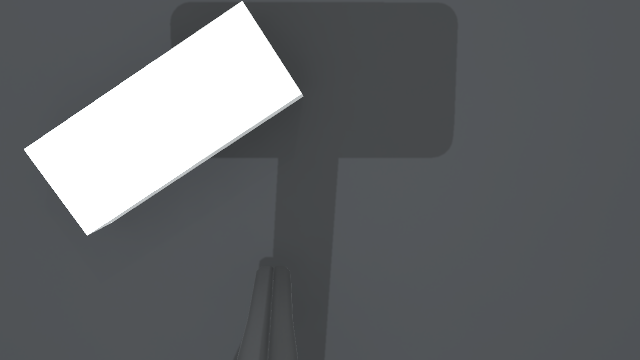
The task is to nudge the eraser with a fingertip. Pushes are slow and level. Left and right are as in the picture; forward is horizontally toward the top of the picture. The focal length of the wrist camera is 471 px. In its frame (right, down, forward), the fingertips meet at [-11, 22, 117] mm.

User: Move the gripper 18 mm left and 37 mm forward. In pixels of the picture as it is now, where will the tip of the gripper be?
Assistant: [197, 118]

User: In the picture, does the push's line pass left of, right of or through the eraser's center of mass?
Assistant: Right of it

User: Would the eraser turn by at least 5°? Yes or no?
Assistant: Yes
